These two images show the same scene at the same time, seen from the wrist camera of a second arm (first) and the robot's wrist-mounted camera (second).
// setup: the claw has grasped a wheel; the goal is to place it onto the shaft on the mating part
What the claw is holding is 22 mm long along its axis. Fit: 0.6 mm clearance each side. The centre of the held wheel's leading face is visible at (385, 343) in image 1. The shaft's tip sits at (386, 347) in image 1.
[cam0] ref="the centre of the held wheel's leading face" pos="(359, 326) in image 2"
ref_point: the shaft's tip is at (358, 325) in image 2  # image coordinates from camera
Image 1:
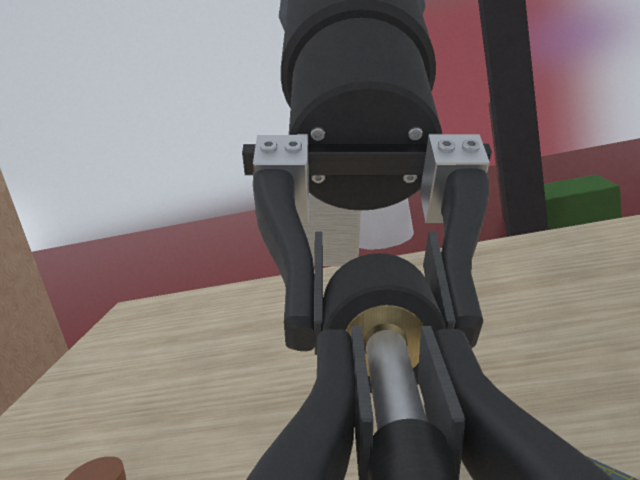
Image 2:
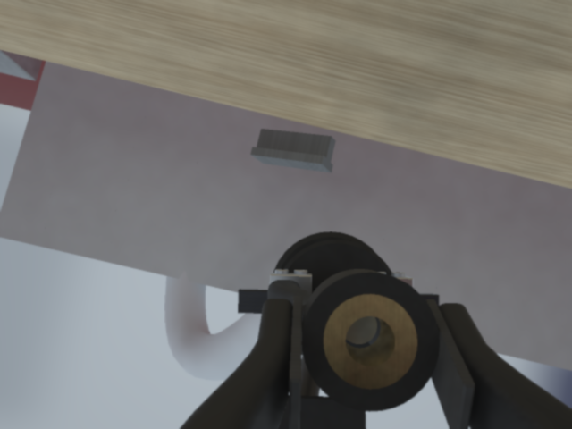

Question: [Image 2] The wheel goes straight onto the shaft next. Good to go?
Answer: Yes. It's lined up and straight, so slide it straight on.
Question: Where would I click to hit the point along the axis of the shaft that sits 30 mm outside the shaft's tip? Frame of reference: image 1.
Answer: (375, 294)
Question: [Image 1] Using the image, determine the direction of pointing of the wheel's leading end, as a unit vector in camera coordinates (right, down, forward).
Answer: [0.00, 0.34, -0.94]
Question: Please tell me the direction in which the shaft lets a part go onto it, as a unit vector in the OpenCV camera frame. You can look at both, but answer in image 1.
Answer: [0.00, 0.34, -0.94]
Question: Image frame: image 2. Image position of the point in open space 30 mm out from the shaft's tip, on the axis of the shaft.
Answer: (374, 346)
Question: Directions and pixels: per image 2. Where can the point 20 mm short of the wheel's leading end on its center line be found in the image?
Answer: (369, 340)
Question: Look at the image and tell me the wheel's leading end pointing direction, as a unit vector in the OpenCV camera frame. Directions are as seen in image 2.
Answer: [0.03, 0.07, 1.00]
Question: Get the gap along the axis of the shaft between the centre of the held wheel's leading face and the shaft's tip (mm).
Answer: 2.1 mm
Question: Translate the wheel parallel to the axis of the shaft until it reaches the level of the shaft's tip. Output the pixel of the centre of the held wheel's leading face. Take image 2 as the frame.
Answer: (358, 325)
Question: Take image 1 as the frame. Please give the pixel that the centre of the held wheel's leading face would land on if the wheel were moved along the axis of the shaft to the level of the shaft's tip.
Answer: (386, 347)
